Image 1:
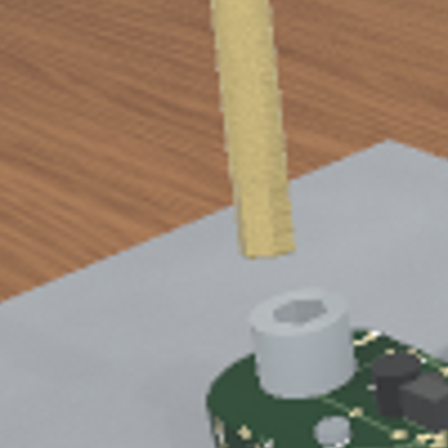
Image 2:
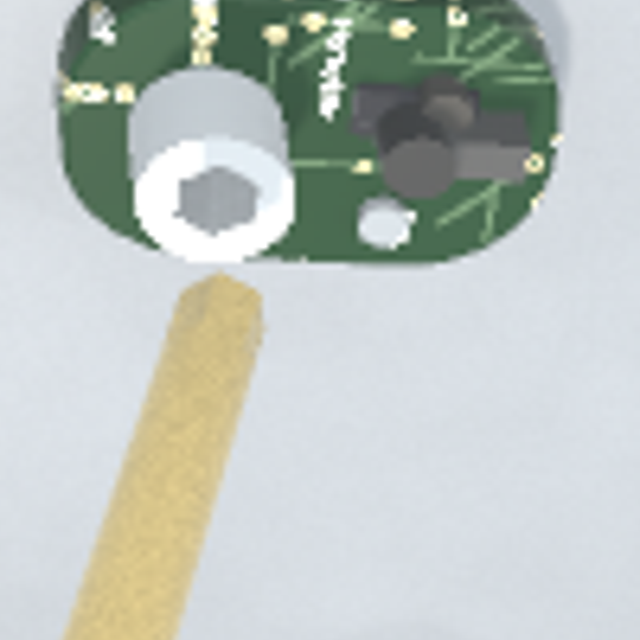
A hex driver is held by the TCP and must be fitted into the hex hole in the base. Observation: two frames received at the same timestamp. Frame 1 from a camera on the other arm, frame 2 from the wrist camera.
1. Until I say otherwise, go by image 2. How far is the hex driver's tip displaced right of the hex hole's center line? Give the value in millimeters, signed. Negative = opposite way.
-0.6

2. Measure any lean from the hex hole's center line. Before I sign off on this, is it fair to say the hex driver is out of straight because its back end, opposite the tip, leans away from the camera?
No

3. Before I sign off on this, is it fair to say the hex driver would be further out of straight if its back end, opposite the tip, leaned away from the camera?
No

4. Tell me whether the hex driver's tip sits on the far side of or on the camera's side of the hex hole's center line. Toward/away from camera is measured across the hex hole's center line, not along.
far side

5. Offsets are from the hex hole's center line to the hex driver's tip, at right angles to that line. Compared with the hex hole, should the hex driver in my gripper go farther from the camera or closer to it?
It should go closer to the camera.
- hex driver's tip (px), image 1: (267, 254)
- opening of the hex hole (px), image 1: (298, 311)
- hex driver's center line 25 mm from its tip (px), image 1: (246, 59)
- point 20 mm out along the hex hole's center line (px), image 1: (276, 172)
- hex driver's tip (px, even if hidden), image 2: (224, 308)
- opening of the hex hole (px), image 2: (216, 201)
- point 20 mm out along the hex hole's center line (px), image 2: (240, 364)
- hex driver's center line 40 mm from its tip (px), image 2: (144, 562)
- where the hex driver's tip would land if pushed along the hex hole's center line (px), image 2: (212, 232)
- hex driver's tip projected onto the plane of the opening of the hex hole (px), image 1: (278, 321)
